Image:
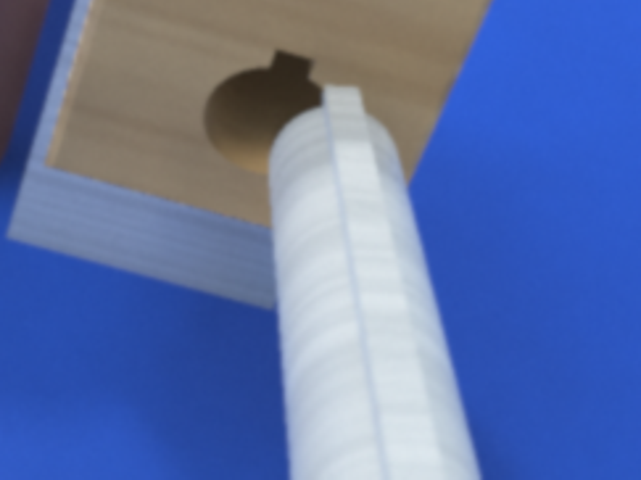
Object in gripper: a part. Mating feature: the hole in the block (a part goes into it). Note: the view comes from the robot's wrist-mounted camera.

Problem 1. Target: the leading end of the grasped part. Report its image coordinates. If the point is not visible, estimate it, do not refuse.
(333, 167)

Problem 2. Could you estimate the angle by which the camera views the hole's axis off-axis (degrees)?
38.9

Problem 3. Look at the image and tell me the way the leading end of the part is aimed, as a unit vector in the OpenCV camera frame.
[-0.03, -0.25, 0.97]

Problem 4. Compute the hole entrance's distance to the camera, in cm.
17.9 cm

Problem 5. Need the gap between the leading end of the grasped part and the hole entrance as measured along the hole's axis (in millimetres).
5

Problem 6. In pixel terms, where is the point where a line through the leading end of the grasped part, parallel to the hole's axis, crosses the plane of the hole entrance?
(335, 134)

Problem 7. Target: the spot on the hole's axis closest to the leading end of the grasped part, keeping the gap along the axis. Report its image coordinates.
(266, 153)

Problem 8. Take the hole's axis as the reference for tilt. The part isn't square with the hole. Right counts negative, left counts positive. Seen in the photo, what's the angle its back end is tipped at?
-4.8°

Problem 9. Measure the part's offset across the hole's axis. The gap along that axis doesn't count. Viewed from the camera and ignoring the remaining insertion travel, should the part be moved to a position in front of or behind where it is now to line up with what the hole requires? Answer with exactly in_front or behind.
in_front

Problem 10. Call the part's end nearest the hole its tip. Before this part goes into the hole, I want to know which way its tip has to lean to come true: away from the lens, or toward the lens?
Toward the lens

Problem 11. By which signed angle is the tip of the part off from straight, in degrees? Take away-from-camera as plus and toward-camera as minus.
+15.3°

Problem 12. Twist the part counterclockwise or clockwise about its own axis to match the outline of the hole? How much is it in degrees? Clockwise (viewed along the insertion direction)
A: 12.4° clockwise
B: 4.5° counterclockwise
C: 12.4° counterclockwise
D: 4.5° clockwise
A

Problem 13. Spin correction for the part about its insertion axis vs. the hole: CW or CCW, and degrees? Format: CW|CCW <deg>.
CW 12.4
